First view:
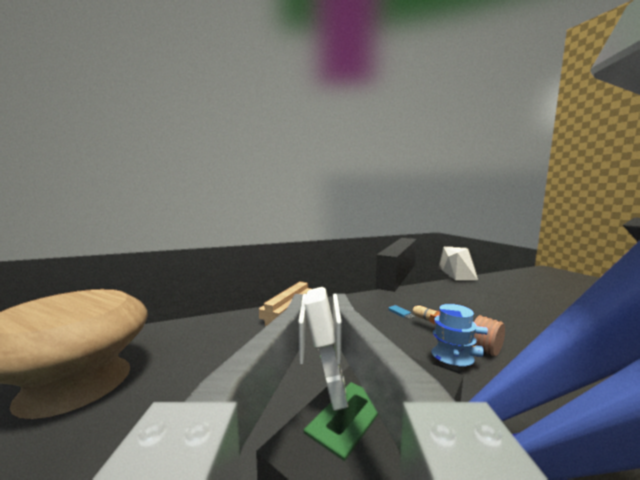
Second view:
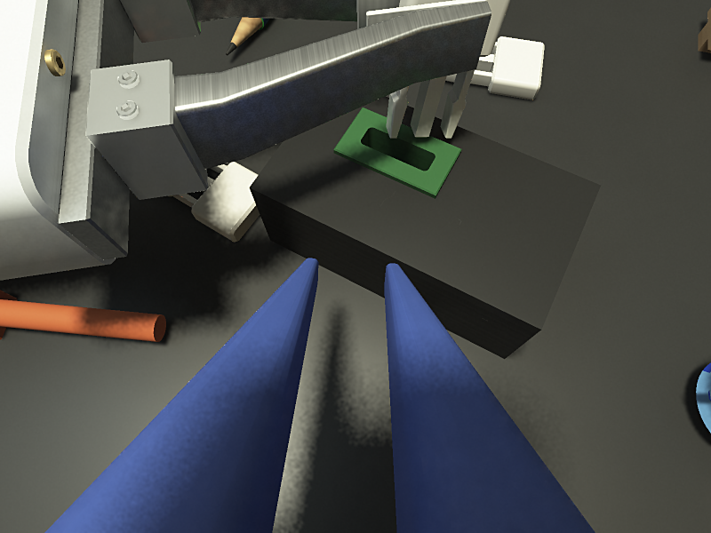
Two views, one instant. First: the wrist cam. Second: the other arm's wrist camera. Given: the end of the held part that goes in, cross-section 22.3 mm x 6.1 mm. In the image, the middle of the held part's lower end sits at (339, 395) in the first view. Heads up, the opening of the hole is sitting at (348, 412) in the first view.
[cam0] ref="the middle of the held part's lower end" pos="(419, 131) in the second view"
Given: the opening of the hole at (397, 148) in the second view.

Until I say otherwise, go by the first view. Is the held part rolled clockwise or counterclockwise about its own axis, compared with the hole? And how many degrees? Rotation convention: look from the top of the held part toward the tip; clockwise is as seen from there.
38° counterclockwise

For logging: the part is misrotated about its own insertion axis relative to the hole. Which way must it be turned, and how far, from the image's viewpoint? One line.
clockwise 38 degrees

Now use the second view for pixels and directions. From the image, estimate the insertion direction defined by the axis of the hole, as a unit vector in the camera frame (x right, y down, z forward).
[0.01, 0.39, 0.92]

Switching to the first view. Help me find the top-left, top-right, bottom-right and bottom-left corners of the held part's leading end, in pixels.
(332, 385), (344, 382), (348, 406), (333, 410)

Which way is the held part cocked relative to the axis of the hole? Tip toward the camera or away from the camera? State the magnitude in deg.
9° toward

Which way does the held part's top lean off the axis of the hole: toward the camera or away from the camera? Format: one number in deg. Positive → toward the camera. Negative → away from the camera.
-9

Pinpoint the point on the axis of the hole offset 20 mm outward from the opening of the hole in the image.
(349, 369)

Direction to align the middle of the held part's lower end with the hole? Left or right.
right

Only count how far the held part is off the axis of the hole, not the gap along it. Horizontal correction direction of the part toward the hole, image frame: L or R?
R

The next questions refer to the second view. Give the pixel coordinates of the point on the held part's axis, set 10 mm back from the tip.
(426, 103)

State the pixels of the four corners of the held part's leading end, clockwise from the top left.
(385, 125), (446, 125), (452, 138), (390, 138)

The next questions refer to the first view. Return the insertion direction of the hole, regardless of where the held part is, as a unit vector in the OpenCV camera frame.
[0.00, 0.99, 0.17]

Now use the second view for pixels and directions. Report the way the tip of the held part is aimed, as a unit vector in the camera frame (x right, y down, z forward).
[-0.13, 0.62, 0.78]

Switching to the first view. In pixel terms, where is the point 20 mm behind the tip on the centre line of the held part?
(328, 351)

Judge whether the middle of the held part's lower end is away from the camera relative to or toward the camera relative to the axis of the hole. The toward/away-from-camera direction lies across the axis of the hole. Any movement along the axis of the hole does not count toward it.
away

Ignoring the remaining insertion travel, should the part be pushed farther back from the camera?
No.

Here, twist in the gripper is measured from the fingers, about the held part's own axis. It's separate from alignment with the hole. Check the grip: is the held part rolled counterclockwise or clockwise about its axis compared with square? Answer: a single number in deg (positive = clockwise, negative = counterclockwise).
+1

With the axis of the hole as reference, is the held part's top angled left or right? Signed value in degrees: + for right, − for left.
-15

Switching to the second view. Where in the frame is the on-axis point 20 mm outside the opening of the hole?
(402, 103)

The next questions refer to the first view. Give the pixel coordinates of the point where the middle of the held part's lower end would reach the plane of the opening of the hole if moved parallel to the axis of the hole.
(339, 400)

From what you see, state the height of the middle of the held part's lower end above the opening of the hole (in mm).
2.6

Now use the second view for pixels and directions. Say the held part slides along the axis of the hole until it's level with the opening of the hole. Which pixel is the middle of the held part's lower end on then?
(418, 137)

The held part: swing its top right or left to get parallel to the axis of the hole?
left
